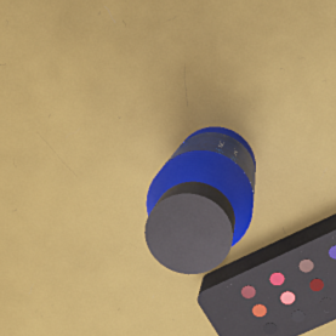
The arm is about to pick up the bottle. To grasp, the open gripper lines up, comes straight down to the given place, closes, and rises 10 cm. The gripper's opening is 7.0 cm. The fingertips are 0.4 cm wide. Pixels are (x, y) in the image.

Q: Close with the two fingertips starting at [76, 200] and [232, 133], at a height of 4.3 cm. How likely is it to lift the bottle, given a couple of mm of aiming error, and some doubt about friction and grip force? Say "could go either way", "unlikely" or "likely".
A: unlikely
